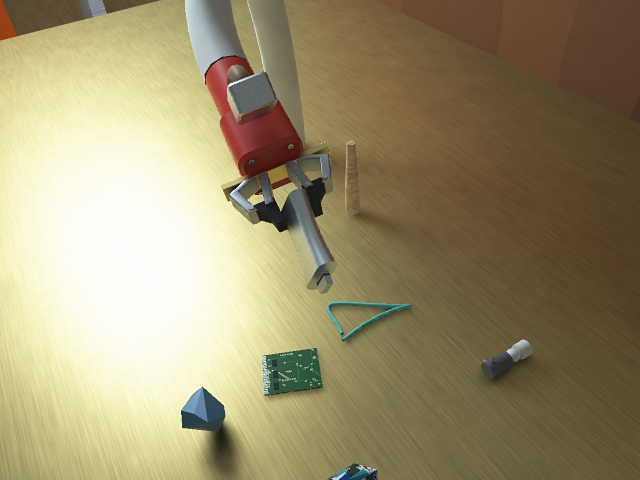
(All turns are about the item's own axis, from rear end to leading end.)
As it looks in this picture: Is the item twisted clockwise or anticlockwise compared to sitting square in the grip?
Clockwise
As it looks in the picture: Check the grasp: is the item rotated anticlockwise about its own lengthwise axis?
No
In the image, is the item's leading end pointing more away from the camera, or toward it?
Toward
